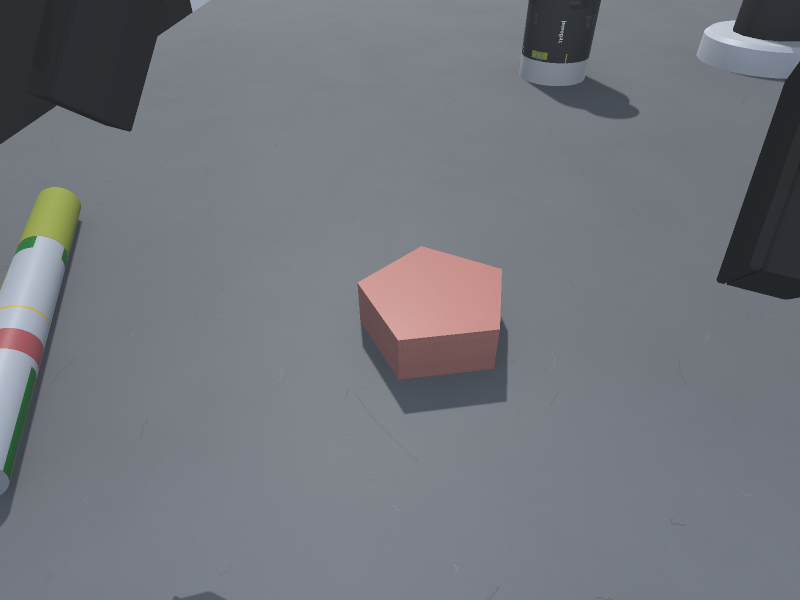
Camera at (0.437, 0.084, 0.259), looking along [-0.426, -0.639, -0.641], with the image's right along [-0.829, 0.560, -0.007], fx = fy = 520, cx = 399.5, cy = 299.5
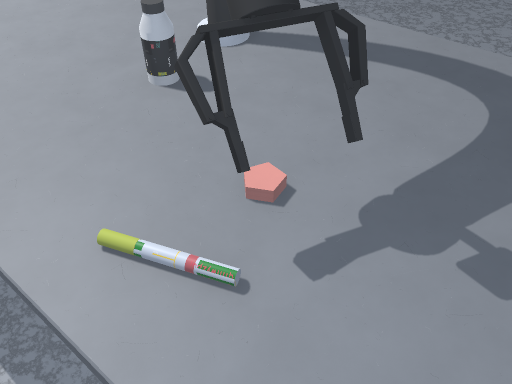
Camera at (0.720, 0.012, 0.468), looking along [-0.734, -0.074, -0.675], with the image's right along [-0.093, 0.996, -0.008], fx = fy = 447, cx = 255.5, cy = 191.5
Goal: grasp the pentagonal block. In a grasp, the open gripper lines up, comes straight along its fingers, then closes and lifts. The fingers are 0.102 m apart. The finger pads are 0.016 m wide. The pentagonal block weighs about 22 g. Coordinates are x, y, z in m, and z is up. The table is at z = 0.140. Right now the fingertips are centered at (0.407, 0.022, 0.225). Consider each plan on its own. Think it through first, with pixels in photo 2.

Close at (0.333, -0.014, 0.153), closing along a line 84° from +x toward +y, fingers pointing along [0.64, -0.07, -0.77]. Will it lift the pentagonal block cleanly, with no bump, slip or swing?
Open fingertips: (222, 160) and (312, 171)
Their height above the table: 0.013 m
Way in: clear.
The fingers overlap it by 0.004 m from their tips.
They meet a corner or a slope.
That's too steep for friction to hold.
Answer: No.

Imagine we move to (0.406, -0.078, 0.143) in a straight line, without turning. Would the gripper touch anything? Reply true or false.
Path of the gripper's tip: (301, 156) to (198, 214)
Height above the table: 0.085 m to 0.003 m
After 0.101 m, a finger hits the pentagonal block at (265, 189).
Answer: true

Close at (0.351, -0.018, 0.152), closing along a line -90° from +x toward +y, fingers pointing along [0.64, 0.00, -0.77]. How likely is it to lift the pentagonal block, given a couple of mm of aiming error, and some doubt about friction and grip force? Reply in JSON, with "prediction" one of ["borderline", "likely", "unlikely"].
Open fingertips: (215, 173) and (309, 178)
Their height above the table: 0.012 m
Way in: clear.
The fingers overlap it by 0.012 m from their tips.
Width at the pads: 0.047 m
Once gripped, the pads press on it head-on.
Weight: about 22 g
Center of mass: (263, 182)
The pads can hold that.
Answer: {"prediction": "likely"}

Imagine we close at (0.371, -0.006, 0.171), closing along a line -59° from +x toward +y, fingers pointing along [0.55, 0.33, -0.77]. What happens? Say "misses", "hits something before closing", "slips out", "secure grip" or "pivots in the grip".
Open fingertips: (225, 190) and (314, 161)
Their height above the table: 0.031 m
Way in: clear.
Between the pads: nothing. They close 0.012 m short of it.
Answer: misses

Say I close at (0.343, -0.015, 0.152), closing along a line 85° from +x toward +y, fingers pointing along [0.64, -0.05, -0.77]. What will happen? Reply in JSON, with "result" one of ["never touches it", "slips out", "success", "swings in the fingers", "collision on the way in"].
Open fingertips: (219, 166) and (311, 176)
Their height above the table: 0.012 m
Way in: clear.
The fingers overlap it by 0.010 m from their tips.
They meet a corner or a slope.
That's too steep for friction to hold.
Answer: {"result": "slips out"}

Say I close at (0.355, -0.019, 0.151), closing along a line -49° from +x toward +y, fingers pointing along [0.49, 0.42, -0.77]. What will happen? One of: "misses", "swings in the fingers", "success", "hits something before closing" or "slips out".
Open fingertips: (220, 198) and (297, 161)
Their height above the table: 0.011 m
Way in: clear.
The fingers overlap it by 0.014 m from their tips.
Width at the pads: 0.045 m
Once gripped, the pads press on it about 20° from head-on.
Weight: about 22 g
Center of mass: (263, 182)
The pads can hold that.
Answer: success

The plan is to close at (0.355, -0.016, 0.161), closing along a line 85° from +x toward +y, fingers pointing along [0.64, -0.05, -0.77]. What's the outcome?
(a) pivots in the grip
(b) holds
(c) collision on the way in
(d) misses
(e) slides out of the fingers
Open fingertips: (216, 167) and (311, 177)
Their height above the table: 0.021 m
Way in: clear.
The fingers overlap it by 0.001 m from their tips.
They meet a corner or a slope.
That's too steep for friction to hold.
Answer: e

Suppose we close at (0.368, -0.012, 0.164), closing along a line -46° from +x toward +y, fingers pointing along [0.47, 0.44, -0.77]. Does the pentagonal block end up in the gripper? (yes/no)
Open fingertips: (226, 199) and (302, 159)
Their height above the table: 0.024 m
Way in: clear.
Between the pads: nothing. They close 0.003 m short of it.
Answer: no
